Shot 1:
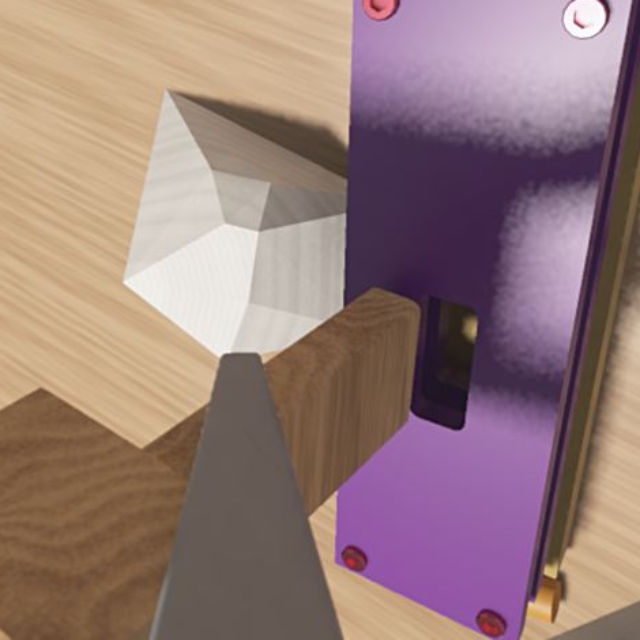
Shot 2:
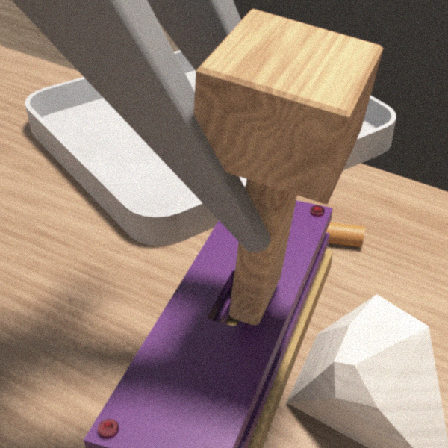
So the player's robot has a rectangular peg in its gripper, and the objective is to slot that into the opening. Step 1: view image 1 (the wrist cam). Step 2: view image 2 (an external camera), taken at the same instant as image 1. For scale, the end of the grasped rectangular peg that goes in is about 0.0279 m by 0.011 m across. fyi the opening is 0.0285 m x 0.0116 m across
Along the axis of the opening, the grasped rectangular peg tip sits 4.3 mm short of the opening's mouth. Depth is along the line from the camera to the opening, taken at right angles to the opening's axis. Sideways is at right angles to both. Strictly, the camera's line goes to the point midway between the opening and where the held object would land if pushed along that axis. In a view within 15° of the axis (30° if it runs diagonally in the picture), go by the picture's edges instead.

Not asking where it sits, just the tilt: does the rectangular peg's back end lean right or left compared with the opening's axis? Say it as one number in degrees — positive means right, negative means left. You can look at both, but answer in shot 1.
-6

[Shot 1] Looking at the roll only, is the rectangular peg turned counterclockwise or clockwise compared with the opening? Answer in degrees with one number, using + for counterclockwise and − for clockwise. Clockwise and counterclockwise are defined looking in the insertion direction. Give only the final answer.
-1
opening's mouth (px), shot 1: (441, 364)
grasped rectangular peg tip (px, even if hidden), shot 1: (391, 355)
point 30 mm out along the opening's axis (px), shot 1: (373, 455)
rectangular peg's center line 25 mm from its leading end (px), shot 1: (316, 417)
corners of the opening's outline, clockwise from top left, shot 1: (417, 292), (478, 308), (464, 434), (408, 414)
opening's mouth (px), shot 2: (235, 296)
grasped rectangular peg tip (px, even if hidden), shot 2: (255, 296)
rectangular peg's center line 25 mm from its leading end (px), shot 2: (264, 246)
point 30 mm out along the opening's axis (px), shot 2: (234, 232)
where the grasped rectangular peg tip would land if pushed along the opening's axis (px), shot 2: (255, 304)
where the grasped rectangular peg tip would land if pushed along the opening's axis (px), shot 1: (400, 344)

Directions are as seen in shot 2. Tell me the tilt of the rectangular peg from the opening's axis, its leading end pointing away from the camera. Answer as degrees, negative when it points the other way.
3

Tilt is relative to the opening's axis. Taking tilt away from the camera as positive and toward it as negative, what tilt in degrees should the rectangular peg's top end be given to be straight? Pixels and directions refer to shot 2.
+3°
